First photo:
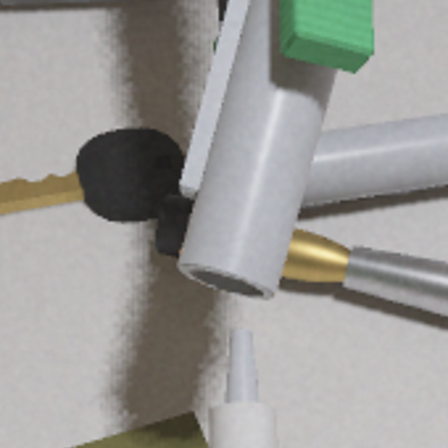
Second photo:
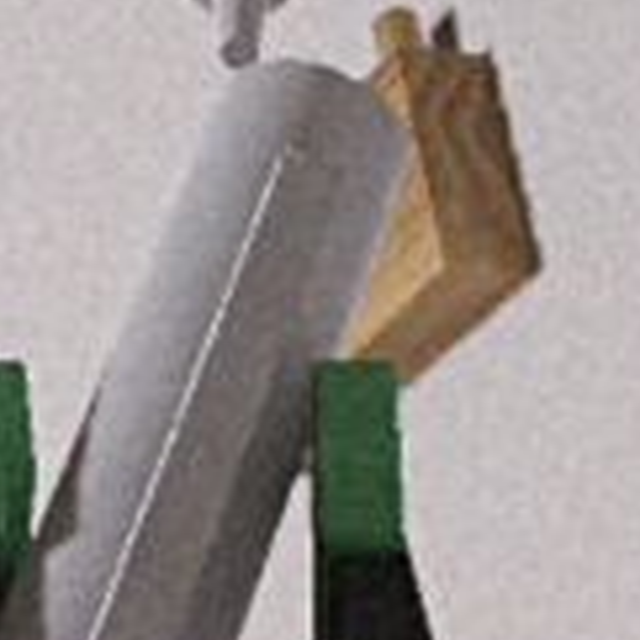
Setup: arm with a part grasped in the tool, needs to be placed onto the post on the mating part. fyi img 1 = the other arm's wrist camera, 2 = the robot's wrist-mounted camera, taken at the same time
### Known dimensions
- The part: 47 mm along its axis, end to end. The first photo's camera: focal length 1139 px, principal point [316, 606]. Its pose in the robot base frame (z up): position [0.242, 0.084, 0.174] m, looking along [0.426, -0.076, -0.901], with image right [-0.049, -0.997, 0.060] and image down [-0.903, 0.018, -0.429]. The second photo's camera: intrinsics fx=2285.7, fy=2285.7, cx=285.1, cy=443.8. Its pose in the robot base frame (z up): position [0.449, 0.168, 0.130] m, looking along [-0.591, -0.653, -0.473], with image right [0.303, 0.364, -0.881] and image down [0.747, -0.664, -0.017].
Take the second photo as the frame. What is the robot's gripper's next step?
Tilt the part's tail end 16° right and 12° closer to the camera, pivoting on its leading end. Shift the part 5 mm left. Then push it straight on.
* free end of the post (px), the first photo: [241, 332]
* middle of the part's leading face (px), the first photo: [226, 283]
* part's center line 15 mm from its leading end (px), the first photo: [256, 170]
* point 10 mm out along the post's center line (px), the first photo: [239, 256]
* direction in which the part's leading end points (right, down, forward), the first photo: [-0.27, 0.96, 0.07]
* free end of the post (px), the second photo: [238, 54]
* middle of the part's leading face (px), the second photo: [313, 128]
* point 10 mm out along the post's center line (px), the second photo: [236, 141]
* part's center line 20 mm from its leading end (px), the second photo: [223, 362]
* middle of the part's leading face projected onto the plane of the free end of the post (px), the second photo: [312, 55]
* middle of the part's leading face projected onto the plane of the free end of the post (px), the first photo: [227, 345]

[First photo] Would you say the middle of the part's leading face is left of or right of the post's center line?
left

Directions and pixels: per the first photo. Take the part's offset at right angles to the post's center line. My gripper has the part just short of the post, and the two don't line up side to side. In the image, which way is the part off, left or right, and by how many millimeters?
Left, 2 mm

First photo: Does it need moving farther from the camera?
No.

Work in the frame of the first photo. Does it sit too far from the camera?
Yes.
